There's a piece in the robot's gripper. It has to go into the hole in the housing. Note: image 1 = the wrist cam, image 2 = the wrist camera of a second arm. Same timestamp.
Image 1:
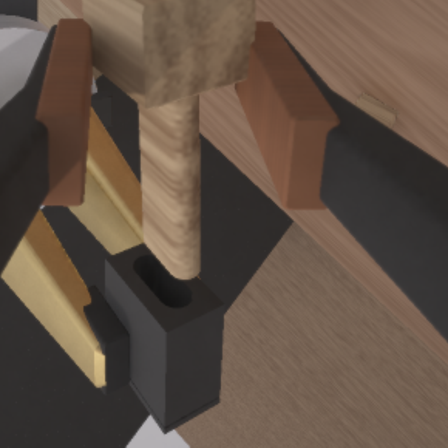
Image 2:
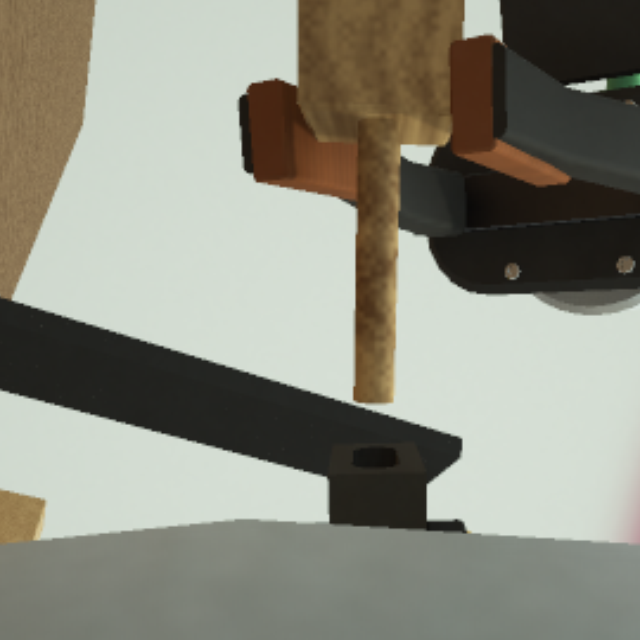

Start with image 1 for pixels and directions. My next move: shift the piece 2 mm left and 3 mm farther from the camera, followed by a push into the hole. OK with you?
No. Swing the piece's rear end 2.0° right, pivoting on its tip. Roll it 2.3° counterclockwise, as seen from its rear end. Then make that move, and push it straight in.
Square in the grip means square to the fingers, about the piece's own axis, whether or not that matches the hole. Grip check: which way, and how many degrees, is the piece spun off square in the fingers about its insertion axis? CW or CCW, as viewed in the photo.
CCW 27.9°
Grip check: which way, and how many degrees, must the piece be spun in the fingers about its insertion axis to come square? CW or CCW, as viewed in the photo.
CW 27.9°
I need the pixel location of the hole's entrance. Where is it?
[162, 280]
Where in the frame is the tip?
[170, 252]
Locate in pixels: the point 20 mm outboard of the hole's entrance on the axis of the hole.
[163, 204]
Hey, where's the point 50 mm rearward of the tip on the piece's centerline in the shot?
[166, 41]
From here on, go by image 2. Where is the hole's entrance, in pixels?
[375, 456]
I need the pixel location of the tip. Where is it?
[374, 397]
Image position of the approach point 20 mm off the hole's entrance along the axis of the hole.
[372, 338]
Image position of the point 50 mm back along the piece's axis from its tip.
[380, 86]
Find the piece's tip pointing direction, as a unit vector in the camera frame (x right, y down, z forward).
[-0.03, 0.98, 0.19]
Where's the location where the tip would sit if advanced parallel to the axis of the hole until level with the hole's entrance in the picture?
[375, 453]
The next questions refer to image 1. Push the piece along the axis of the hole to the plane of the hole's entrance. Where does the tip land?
[170, 289]
